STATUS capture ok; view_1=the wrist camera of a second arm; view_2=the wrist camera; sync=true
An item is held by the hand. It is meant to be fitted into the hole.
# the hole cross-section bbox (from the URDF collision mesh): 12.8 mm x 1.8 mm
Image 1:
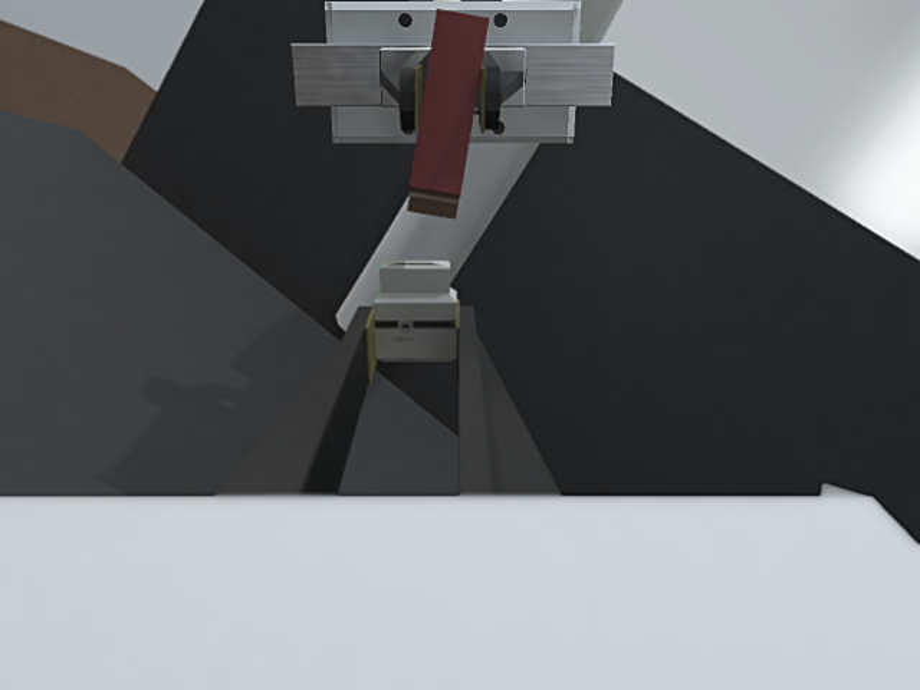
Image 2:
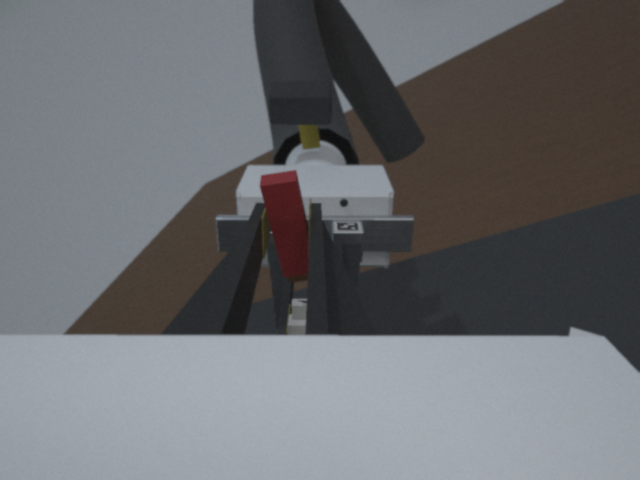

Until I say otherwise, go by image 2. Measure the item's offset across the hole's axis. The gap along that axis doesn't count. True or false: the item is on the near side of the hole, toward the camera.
True

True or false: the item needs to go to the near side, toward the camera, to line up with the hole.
False

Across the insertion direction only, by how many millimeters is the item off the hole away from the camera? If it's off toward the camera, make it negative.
-3.0 mm

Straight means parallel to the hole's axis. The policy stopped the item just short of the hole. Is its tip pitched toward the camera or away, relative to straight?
Its tip is pitched away from the camera.

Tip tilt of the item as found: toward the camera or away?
As found, the tip is tilted 16° away from the camera.

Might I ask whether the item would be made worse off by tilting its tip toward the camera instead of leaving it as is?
No

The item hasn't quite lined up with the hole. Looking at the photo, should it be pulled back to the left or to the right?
It should be pulled back to the right.

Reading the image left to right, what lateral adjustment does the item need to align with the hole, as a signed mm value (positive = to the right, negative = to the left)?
+3.9 mm

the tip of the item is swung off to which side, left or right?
right
